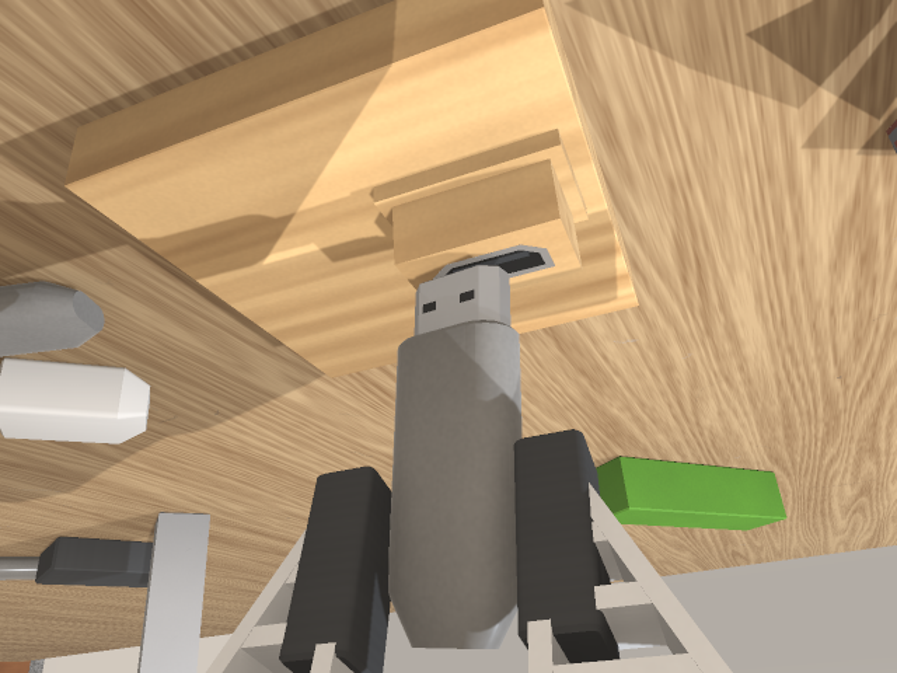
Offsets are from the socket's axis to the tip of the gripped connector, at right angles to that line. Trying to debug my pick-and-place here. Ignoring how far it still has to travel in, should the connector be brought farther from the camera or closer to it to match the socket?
Farther
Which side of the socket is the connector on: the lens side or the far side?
the lens side
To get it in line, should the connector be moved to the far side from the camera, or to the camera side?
To the far side from the camera, 1.4 mm.
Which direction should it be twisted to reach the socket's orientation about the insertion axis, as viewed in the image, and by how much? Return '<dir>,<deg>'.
clockwise,14
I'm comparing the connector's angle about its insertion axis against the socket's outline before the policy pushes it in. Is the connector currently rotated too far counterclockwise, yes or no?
Yes.
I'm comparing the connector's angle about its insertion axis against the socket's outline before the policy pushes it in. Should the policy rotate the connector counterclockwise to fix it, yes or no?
No.
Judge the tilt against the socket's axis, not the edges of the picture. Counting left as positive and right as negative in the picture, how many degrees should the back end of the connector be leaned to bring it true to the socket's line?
-5°
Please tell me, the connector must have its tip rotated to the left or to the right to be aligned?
To the left.
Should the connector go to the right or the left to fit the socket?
It should go to the right.
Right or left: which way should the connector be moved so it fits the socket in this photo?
right
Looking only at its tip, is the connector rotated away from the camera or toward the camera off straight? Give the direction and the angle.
Toward the camera, 4°
